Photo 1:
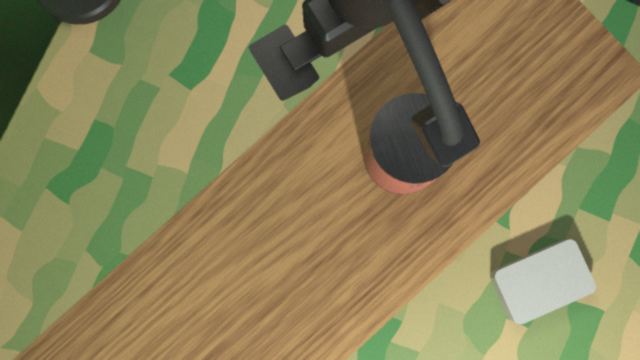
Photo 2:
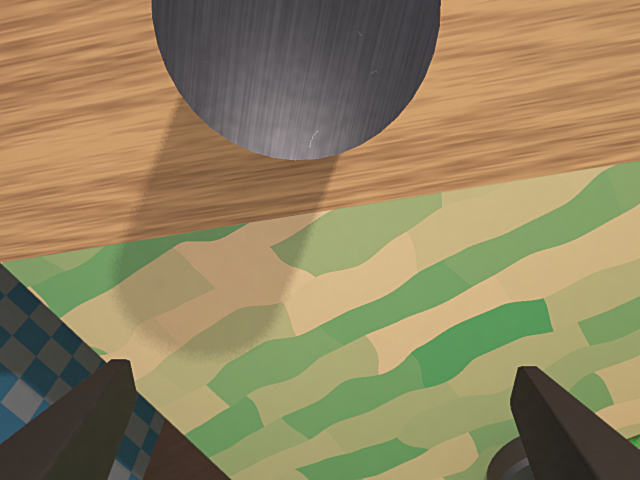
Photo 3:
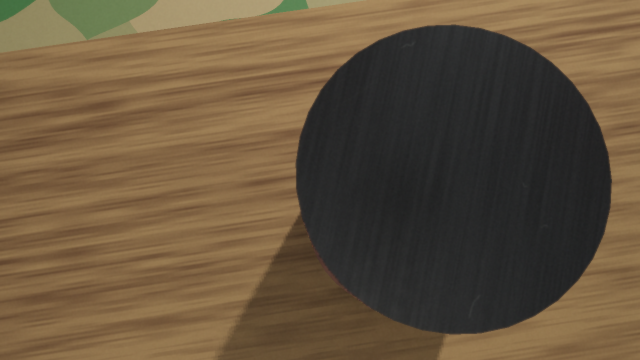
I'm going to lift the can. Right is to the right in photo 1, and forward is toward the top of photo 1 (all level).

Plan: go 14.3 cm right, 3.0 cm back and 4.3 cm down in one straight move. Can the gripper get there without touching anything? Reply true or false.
true
